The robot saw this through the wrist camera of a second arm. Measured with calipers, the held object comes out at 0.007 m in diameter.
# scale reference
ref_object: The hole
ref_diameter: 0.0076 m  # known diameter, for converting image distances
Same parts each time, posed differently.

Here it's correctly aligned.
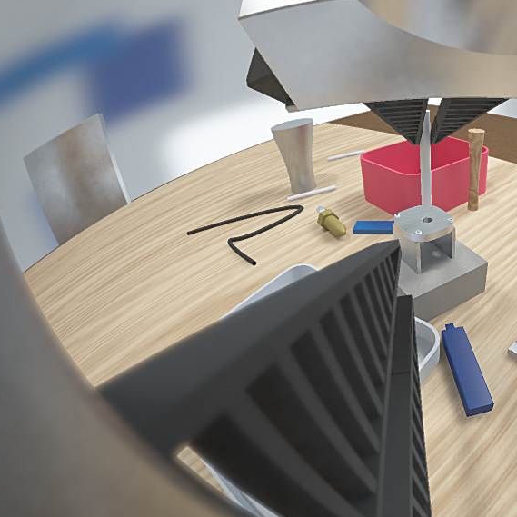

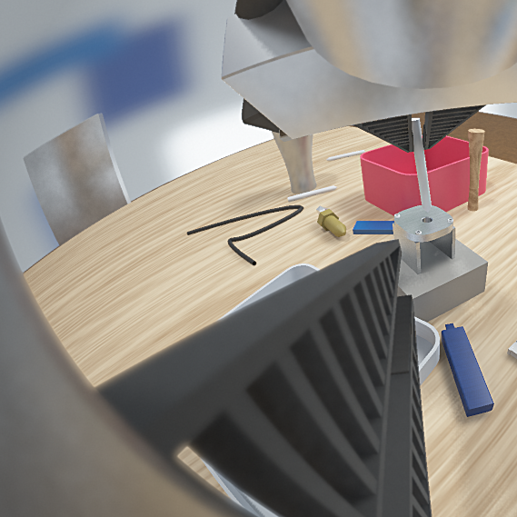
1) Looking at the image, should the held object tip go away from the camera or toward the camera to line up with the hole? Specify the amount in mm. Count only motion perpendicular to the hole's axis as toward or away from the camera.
toward, 9.2 mm
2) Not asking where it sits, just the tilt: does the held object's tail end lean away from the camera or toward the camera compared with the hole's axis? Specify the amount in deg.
toward, 1°
